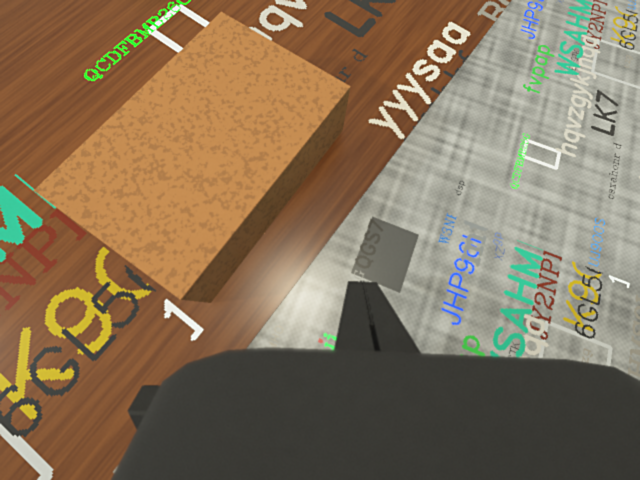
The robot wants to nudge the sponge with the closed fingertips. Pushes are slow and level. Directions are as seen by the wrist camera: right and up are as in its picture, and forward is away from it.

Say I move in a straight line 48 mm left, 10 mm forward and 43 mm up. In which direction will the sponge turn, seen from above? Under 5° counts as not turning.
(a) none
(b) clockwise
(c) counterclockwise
a

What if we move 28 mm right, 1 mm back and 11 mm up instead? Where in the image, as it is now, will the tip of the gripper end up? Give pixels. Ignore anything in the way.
(440, 253)

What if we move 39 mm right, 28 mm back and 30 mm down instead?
(530, 423)

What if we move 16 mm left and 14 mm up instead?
(315, 247)
